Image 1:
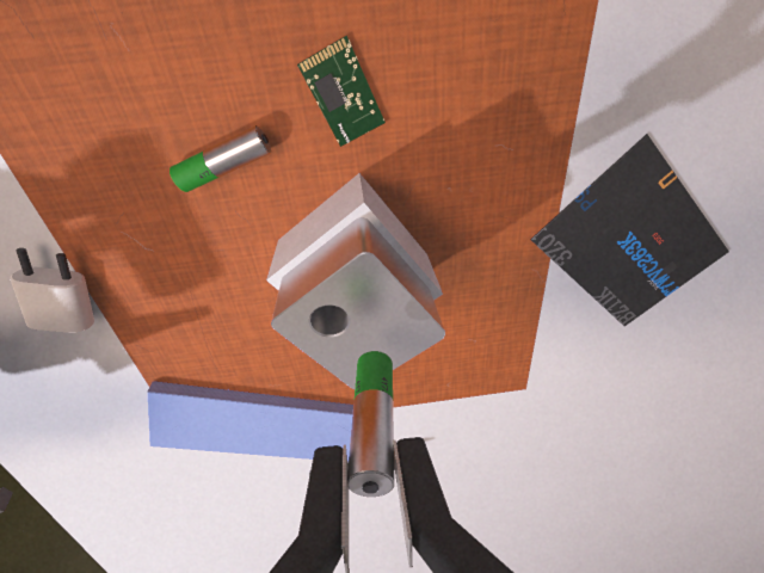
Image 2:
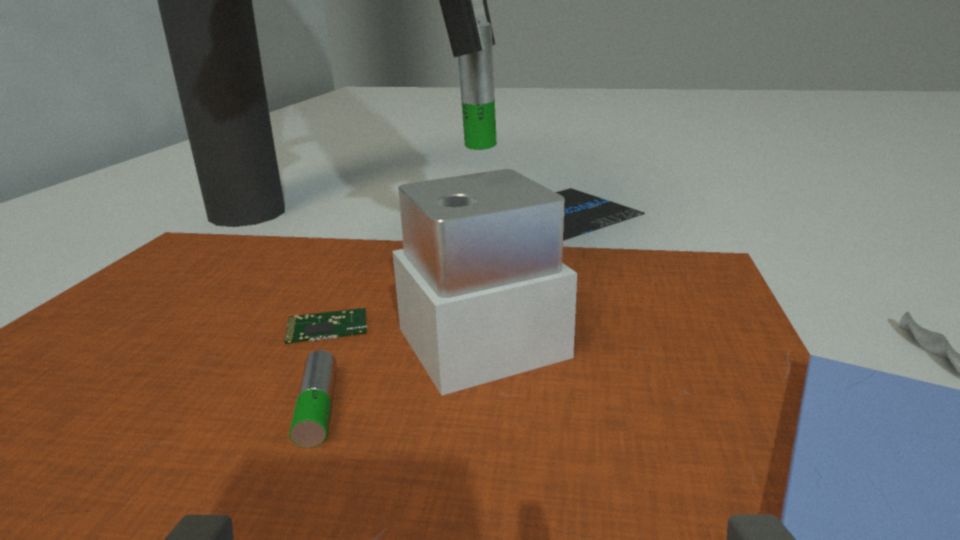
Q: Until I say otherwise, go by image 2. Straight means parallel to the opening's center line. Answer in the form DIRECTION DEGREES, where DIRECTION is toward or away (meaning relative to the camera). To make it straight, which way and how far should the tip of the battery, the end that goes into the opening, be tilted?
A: toward 6
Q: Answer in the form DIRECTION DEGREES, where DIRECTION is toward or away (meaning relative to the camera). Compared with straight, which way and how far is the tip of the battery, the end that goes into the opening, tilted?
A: away 6
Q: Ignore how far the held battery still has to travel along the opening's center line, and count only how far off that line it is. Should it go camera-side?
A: Yes.
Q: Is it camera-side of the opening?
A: No.
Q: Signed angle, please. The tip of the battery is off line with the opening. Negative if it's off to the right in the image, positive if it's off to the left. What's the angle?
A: -2°
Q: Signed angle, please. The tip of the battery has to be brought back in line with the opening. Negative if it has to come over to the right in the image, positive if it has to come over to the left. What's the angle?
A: 2°
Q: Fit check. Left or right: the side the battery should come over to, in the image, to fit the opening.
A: Left
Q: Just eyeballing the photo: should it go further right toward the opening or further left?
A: It should go further left.
